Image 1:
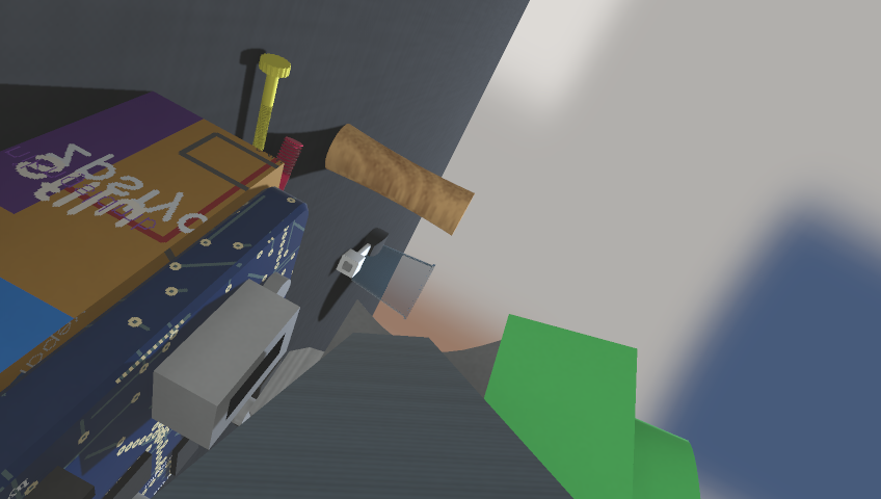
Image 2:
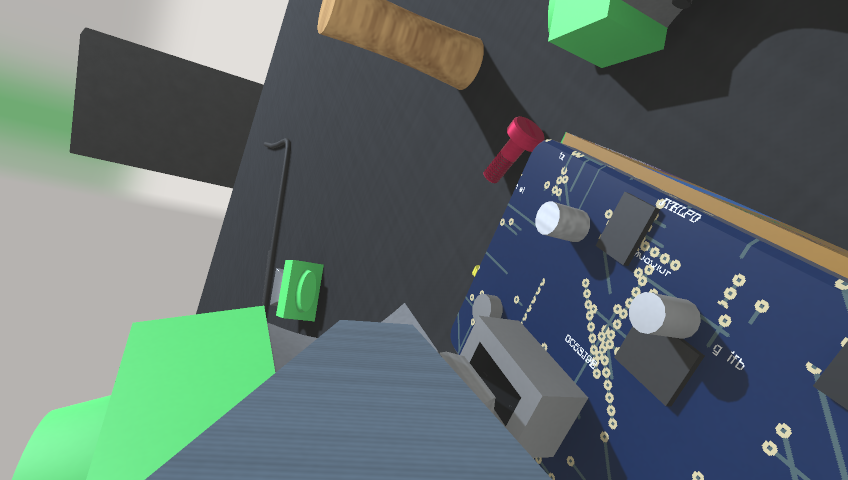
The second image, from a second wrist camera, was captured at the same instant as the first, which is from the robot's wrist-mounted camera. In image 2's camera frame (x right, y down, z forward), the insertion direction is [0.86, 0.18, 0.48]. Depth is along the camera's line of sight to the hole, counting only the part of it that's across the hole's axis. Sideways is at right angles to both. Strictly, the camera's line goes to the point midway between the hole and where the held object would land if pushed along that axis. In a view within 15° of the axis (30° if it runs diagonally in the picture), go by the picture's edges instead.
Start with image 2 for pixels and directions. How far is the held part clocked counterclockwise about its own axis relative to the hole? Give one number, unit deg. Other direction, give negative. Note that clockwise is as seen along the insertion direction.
5.2
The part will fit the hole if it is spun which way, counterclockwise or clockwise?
clockwise
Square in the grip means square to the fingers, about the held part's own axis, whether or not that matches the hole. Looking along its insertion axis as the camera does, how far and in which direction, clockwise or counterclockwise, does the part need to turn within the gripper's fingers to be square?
It needs to turn 10.2° clockwise in the fingers.
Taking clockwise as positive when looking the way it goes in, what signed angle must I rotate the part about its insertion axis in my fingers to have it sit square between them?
10.2°
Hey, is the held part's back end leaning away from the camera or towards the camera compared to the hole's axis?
Away
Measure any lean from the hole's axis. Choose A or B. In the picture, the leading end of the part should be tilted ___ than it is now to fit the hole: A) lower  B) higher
A
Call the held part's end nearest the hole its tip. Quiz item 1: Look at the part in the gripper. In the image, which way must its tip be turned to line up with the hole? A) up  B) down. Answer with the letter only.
B
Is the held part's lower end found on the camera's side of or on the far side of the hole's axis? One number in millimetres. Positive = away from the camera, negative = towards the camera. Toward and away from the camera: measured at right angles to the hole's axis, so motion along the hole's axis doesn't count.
-0.5
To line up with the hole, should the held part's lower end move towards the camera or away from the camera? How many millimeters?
Away, 0.5 mm
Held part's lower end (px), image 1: (272, 388)
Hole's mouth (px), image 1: (257, 374)
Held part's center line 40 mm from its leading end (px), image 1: (534, 474)
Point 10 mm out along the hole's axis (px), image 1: (314, 406)
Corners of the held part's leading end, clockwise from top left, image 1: (289, 351), (293, 368), (254, 427), (248, 410)
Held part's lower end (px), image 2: (477, 386)
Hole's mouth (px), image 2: (491, 381)
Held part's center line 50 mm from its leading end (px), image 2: (126, 462)
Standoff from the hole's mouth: 3.3 mm
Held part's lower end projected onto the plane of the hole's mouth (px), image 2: (493, 387)
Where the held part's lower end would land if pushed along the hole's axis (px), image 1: (253, 377)
